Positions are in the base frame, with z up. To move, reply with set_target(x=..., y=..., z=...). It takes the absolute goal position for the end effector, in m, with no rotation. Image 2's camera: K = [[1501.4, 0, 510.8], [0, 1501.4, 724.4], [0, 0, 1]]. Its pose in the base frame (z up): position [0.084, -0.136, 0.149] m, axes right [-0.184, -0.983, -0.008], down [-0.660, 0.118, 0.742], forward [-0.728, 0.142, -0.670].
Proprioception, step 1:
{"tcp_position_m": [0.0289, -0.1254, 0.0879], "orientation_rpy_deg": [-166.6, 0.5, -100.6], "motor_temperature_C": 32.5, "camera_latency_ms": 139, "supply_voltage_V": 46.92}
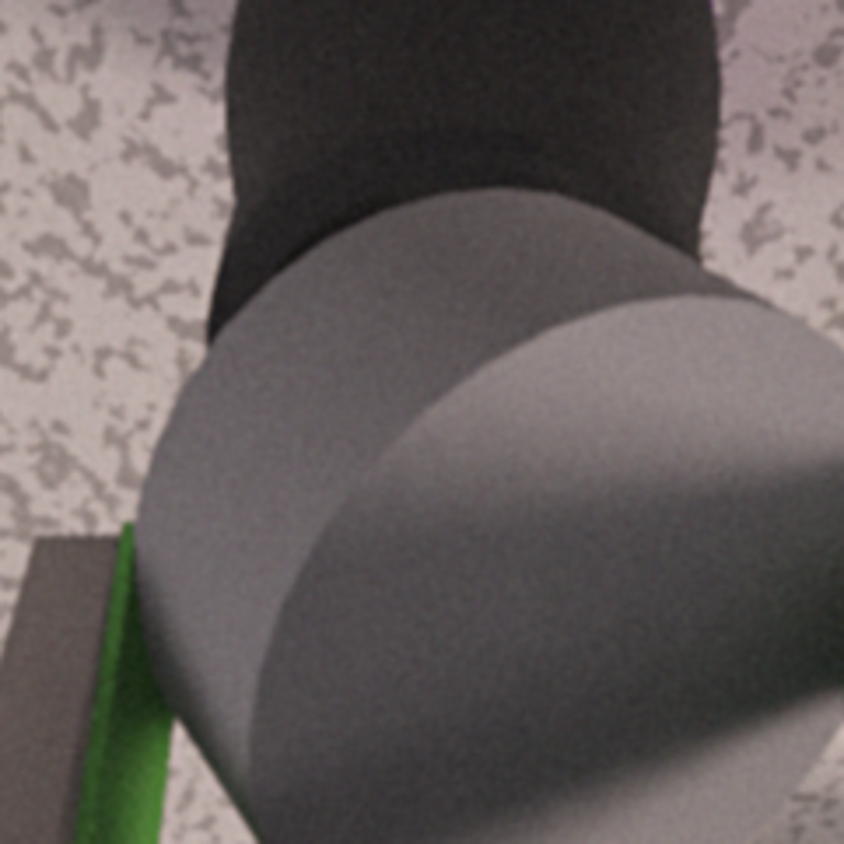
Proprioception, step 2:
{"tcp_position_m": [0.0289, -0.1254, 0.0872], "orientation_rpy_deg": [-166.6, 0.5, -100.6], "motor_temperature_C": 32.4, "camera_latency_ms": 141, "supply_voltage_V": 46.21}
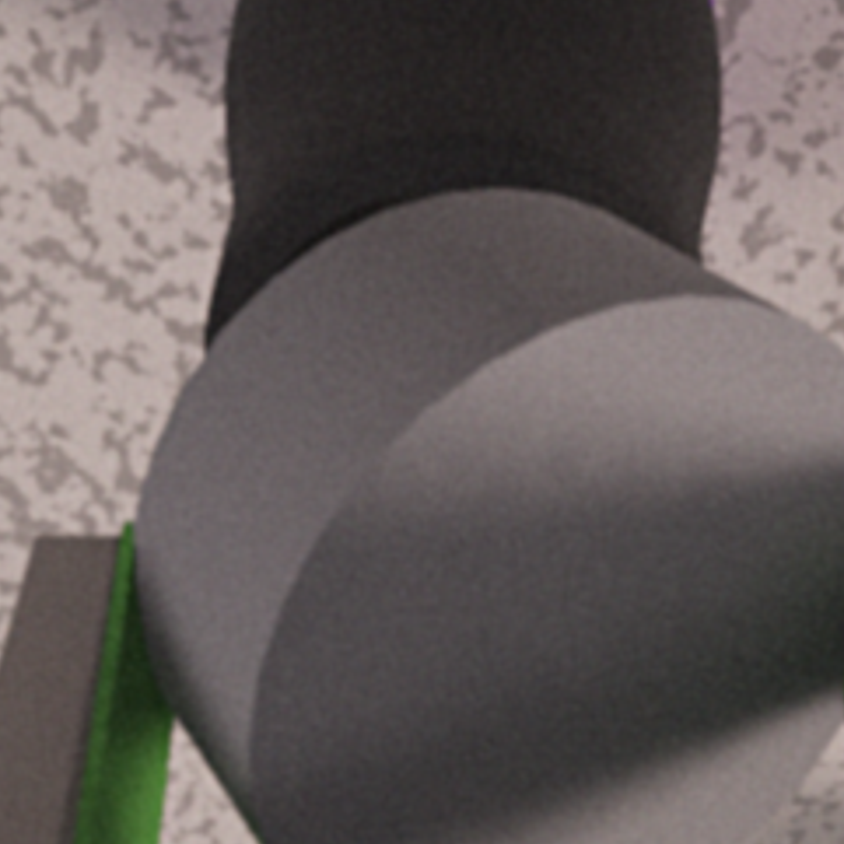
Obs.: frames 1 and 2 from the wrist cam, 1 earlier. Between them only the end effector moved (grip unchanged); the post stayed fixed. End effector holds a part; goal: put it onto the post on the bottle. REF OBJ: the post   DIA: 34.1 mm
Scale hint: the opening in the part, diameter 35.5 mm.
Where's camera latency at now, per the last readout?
141 ms
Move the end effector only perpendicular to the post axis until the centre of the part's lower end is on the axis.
set_target(x=0.0277, y=-0.1250, z=0.0872)
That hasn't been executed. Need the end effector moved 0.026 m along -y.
set_target(x=0.0289, y=-0.1514, z=0.0872)
